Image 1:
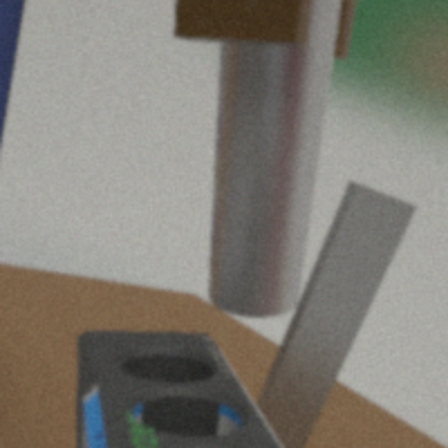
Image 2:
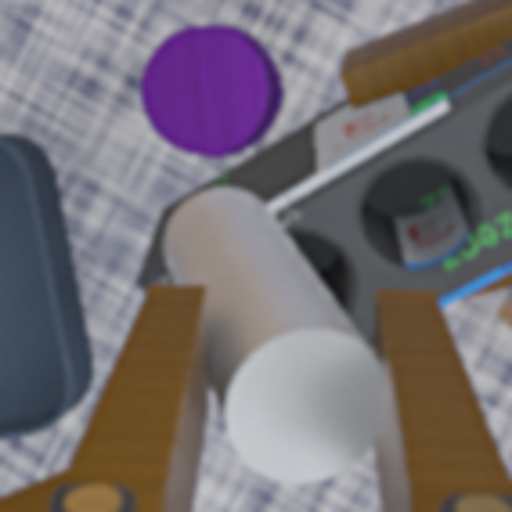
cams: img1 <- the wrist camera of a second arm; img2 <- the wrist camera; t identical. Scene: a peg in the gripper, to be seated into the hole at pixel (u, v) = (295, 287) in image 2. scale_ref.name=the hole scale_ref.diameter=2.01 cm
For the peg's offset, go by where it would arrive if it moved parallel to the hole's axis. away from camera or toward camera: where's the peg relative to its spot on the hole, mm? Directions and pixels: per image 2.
toward camera, 12 mm
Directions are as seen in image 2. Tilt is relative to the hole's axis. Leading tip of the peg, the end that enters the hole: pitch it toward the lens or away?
Toward the lens
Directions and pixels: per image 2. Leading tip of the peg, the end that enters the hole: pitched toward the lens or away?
Away
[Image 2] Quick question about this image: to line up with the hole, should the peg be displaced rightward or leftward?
It should be displaced rightward.
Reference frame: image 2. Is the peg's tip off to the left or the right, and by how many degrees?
The left, 12.7°
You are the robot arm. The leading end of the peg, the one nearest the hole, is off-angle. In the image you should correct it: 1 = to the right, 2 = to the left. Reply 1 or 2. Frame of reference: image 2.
1
